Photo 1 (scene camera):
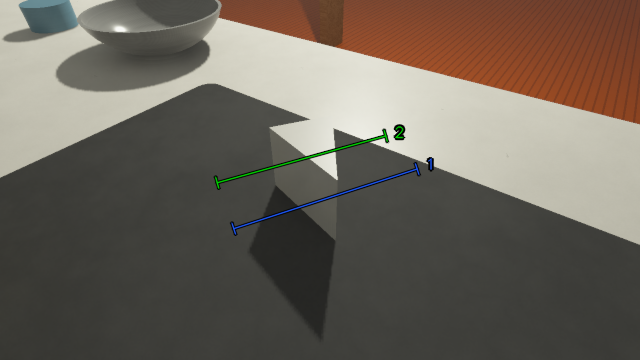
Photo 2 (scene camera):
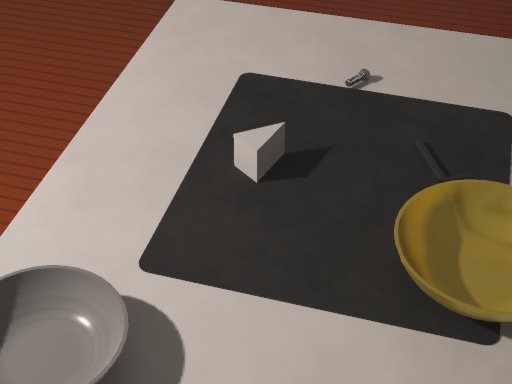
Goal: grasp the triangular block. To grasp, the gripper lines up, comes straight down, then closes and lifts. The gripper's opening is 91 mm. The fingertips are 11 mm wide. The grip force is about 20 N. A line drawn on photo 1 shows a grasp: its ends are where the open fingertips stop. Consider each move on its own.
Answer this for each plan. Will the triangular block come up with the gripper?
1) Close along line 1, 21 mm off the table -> Yes.
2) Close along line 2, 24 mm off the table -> Yes.
